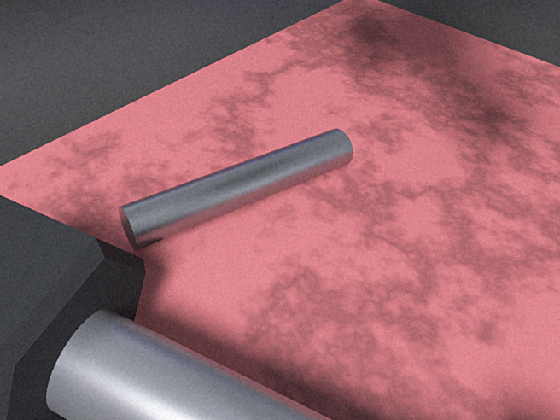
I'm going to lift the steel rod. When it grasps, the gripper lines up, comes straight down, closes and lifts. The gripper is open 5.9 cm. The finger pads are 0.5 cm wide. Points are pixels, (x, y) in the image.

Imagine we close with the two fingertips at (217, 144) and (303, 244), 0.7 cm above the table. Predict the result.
It's held firmly, and lifts cleanly.
